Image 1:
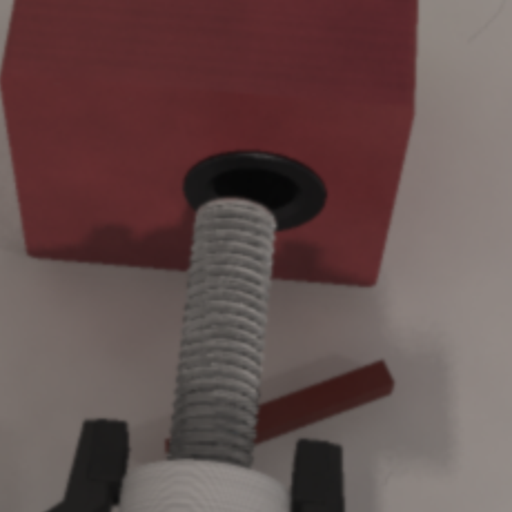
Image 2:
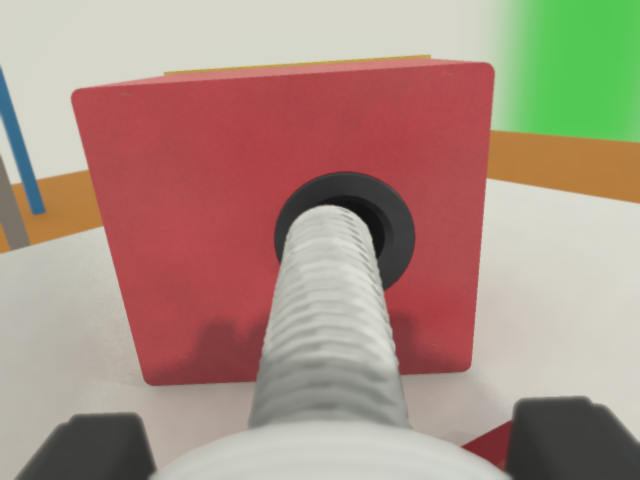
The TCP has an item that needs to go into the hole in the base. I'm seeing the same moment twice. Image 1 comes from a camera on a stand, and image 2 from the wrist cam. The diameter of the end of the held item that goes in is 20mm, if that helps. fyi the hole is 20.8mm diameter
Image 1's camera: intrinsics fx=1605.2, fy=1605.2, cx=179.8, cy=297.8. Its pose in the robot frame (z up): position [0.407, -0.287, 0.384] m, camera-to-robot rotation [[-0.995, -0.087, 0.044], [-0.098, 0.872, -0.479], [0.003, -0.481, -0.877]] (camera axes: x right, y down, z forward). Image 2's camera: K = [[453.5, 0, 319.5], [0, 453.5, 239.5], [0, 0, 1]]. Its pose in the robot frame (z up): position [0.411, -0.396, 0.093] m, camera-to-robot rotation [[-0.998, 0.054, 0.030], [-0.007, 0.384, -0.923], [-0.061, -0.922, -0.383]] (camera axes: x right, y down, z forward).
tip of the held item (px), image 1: (235, 217)
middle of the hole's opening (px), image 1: (254, 195)
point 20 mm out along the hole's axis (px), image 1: (248, 265)
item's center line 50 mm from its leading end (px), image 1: (215, 406)
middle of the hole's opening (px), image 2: (344, 242)
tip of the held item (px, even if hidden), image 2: (328, 243)
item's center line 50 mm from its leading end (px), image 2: (329, 405)
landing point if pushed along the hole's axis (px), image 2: (328, 229)
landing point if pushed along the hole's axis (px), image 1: (238, 186)
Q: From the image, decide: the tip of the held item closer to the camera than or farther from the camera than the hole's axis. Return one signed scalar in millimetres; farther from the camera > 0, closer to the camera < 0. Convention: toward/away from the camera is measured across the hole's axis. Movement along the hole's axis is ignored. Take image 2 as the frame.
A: -3.8
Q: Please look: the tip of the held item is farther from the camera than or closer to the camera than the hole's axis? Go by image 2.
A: closer
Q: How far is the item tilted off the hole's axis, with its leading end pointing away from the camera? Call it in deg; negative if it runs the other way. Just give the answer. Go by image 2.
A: -2
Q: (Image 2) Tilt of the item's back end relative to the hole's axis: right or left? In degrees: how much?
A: left, 1°
